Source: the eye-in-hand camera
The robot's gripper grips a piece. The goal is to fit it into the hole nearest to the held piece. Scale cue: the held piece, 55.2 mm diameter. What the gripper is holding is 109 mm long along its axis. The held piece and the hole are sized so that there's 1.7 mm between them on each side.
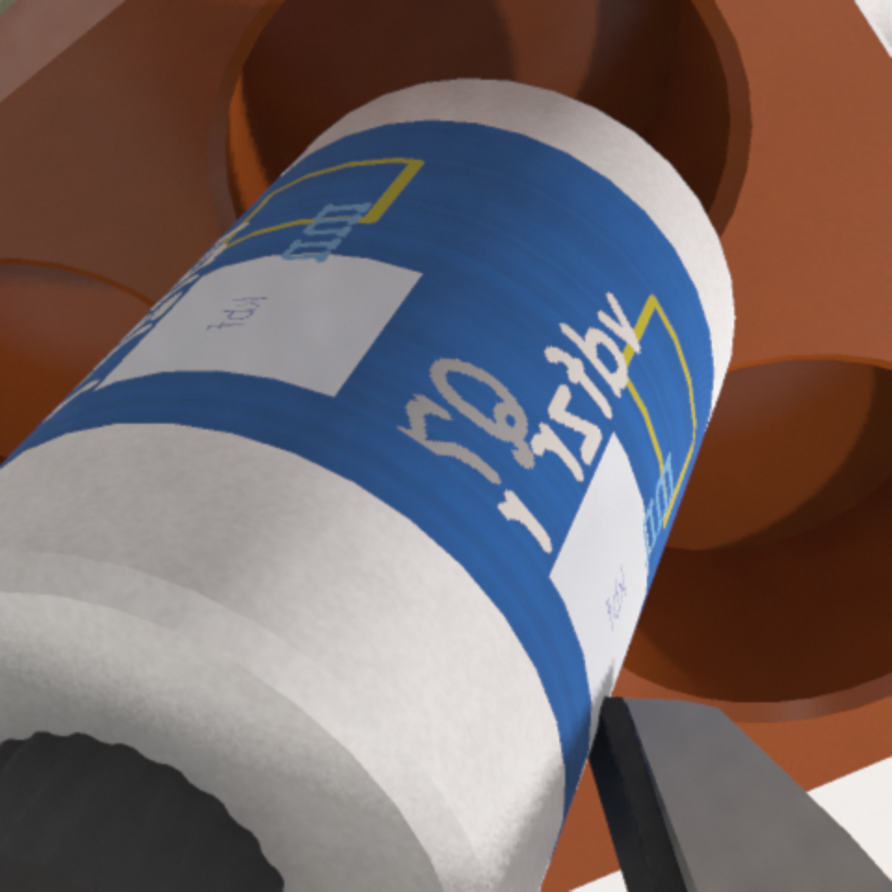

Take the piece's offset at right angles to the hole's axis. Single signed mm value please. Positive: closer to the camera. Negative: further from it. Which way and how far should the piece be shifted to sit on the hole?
13.0

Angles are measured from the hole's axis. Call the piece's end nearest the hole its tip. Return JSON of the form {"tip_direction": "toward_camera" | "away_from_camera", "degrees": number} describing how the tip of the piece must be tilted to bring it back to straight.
{"tip_direction": "toward_camera", "degrees": 5.7}

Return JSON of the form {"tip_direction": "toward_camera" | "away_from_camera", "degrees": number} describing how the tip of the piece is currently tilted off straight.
{"tip_direction": "away_from_camera", "degrees": 5.7}

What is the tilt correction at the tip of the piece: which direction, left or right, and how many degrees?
Left, 18.8°

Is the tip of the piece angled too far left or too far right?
Too far right
